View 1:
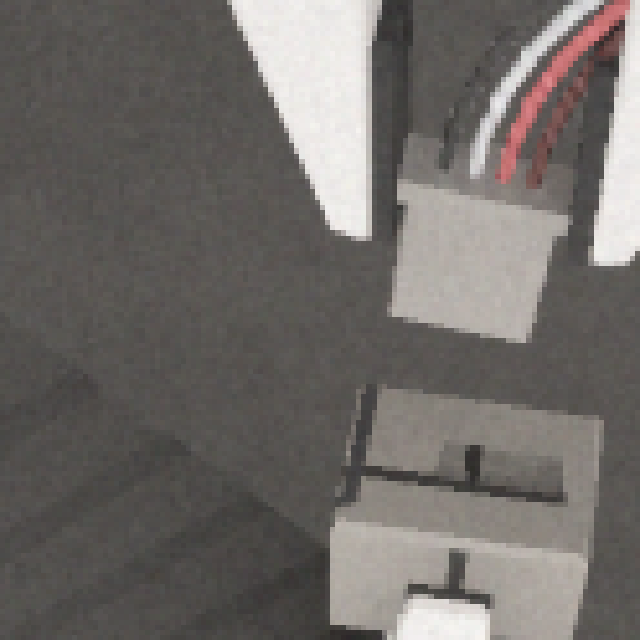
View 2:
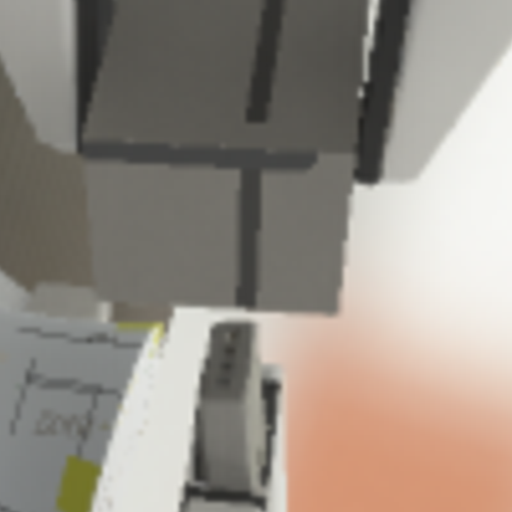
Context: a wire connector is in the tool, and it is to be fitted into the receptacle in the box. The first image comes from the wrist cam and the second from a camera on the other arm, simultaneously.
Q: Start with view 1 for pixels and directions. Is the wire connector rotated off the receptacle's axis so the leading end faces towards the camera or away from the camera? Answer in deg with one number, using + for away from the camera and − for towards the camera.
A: 5
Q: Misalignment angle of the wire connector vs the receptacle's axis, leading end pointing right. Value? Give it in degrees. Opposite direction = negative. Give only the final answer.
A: -4
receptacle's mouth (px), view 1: (501, 468)
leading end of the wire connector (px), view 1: (461, 311)
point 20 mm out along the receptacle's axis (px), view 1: (525, 311)
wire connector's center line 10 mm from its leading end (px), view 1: (478, 225)
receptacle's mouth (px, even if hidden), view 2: (222, 237)
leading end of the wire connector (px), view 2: (228, 358)
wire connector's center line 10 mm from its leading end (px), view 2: (234, 433)
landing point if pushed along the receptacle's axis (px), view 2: (231, 195)
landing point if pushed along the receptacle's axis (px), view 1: (446, 461)
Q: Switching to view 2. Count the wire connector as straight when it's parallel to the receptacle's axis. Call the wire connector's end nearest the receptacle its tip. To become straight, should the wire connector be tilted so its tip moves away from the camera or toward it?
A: It should be tilted so its tip moves toward the camera.
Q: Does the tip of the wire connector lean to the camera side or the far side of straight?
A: It leans to the far side, by 5°.
